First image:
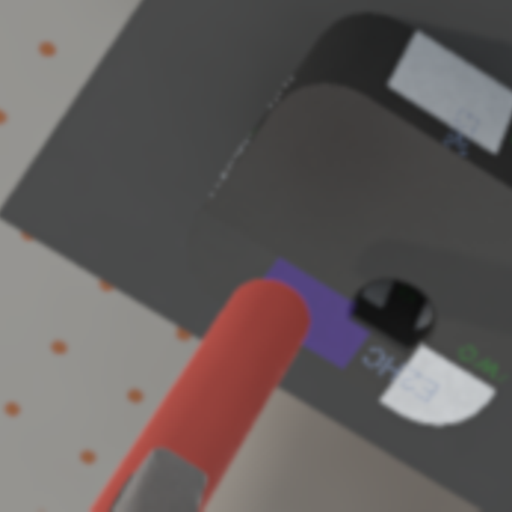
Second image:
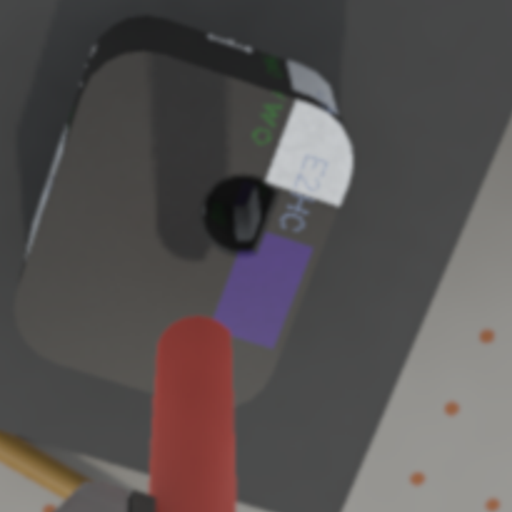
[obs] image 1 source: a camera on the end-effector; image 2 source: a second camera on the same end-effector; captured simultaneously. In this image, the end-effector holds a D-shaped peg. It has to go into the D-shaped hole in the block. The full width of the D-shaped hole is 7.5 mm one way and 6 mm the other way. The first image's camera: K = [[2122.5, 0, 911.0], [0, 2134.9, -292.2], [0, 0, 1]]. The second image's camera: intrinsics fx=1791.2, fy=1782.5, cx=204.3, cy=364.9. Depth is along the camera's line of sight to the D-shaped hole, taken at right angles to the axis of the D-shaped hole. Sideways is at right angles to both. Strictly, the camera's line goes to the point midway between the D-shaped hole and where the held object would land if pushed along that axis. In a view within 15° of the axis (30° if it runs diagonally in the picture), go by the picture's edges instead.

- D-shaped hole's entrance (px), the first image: [392, 317]
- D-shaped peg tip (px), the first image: [269, 315]
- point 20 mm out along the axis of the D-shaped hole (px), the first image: [335, 448]
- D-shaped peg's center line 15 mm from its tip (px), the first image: [208, 413]
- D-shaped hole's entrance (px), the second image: [242, 215]
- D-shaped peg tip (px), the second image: [197, 351]
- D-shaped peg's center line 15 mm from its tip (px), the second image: [196, 428]
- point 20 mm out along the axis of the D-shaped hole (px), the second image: [250, 290]
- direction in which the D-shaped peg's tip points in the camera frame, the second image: [0.00, -0.43, 0.90]
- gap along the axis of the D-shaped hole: 11 mm
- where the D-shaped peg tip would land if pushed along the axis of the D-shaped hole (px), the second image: [196, 308]
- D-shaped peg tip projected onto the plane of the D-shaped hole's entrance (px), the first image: [303, 251]
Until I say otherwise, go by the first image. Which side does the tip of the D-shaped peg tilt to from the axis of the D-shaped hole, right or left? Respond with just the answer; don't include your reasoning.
right
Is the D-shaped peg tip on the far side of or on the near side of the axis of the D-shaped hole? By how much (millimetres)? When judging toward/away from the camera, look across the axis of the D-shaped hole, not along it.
near side, 3 mm
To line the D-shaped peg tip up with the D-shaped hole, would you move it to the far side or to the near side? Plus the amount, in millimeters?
far side, 3 mm
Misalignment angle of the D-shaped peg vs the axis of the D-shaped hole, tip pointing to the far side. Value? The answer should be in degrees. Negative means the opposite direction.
0.4
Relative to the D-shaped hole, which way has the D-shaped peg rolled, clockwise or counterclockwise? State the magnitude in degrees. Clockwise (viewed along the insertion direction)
clockwise, 2.1°
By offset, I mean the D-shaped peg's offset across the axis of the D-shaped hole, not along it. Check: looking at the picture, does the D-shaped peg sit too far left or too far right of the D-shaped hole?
Too far left
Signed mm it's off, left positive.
10 mm
